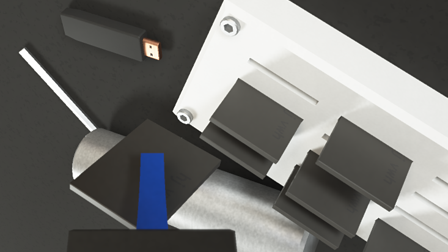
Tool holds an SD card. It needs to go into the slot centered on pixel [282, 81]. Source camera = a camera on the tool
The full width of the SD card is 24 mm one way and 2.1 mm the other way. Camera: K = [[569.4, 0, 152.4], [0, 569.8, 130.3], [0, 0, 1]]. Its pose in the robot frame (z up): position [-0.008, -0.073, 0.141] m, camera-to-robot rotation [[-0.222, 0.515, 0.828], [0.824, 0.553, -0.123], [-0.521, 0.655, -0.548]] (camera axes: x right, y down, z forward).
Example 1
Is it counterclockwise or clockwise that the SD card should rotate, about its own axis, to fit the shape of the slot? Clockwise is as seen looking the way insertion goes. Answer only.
Clockwise

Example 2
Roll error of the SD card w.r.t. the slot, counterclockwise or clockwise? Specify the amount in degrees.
Counterclockwise, 15 deg

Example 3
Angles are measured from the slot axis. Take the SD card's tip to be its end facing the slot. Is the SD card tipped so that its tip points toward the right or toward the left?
Its tip points toward the right.

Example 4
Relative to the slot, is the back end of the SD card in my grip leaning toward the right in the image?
No

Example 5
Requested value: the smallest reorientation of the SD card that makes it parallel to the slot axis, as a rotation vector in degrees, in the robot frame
[-7, 8, 0]

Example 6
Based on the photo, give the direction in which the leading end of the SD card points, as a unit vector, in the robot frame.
[0.13, 0.13, -0.98]

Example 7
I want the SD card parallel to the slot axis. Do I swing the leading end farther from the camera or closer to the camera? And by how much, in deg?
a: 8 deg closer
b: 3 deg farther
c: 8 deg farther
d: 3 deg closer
a

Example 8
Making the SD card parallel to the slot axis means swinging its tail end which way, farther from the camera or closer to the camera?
Farther

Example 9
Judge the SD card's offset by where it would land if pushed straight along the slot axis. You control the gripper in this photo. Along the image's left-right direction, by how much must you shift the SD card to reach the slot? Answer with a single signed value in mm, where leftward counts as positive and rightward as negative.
-14 mm

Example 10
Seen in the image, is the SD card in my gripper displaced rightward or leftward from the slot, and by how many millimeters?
Leftward, 14 mm

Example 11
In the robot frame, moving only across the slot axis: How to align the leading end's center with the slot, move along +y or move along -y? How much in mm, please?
+y, 14 mm

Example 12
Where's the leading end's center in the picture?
(183, 141)

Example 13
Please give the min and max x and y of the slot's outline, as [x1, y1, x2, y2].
[247, 57, 318, 105]

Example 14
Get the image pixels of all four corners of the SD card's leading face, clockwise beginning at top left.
(147, 118), (221, 159), (220, 165), (147, 123)

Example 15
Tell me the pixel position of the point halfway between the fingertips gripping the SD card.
(152, 171)

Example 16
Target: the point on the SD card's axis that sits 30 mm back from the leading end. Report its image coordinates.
(112, 206)

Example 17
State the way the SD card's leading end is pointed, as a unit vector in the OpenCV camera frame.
[0.59, -0.50, 0.63]

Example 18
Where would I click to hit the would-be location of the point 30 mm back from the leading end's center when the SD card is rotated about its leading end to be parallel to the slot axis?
(122, 224)

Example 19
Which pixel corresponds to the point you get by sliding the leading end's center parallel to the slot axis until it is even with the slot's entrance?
(244, 57)
